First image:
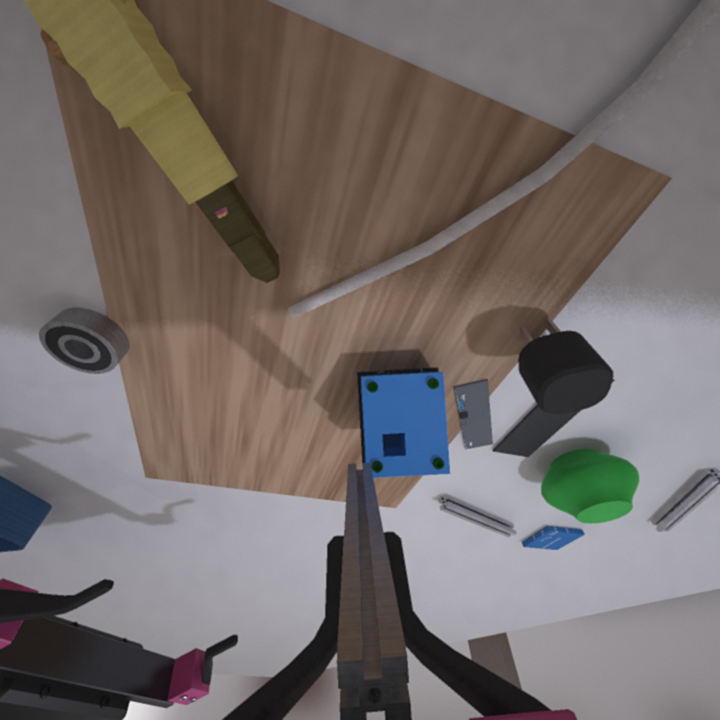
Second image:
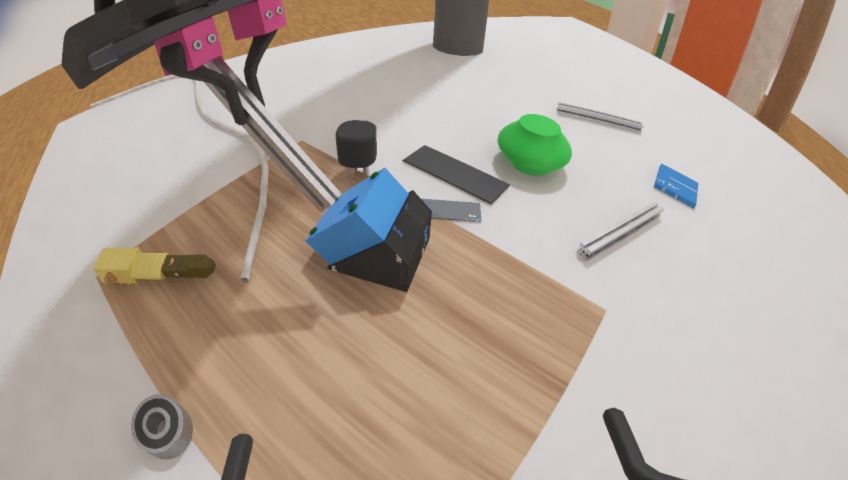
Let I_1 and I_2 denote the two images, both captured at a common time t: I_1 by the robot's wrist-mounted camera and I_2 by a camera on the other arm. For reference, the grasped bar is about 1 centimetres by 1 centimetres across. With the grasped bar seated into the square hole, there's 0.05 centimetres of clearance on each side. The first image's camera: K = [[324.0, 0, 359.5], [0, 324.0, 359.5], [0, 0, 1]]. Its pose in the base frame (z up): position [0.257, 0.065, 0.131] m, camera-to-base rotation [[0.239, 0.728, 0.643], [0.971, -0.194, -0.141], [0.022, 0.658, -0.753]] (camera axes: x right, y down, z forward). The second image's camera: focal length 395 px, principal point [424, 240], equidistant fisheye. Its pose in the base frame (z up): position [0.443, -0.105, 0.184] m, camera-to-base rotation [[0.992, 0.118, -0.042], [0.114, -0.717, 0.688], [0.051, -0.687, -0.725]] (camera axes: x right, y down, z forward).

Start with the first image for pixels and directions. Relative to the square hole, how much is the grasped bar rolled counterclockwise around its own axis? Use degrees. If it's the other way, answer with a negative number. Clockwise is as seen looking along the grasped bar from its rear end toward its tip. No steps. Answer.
1
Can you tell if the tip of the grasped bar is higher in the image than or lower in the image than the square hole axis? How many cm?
1.07 cm lower
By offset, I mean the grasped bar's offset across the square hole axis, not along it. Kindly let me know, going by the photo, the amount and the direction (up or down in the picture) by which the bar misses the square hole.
Down, 10.7 mm
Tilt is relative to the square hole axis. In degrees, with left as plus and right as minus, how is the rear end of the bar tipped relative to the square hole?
-3°
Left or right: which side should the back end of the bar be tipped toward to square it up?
Left
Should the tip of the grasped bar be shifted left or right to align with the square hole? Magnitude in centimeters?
1.63 cm right
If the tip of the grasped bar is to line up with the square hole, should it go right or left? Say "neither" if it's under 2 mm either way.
Right
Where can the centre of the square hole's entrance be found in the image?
[394, 444]
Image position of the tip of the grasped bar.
[359, 474]
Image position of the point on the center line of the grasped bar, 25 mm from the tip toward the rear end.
[361, 495]
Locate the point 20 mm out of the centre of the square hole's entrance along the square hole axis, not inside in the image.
[398, 455]
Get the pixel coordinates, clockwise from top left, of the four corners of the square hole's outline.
[382, 434], [404, 432], [406, 455], [383, 456]
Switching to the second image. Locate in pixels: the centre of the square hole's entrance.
[349, 205]
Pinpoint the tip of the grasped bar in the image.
[330, 203]
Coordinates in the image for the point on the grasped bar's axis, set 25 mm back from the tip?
[297, 166]
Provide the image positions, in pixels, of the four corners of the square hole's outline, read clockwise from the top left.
[347, 202], [359, 195], [351, 207], [339, 214]
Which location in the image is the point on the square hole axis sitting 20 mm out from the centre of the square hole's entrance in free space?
[324, 179]
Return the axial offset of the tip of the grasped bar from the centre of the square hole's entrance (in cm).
1.16
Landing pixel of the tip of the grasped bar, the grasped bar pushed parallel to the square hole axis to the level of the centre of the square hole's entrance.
[346, 219]
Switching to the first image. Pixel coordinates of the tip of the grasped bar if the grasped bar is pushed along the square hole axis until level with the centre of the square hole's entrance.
[360, 467]
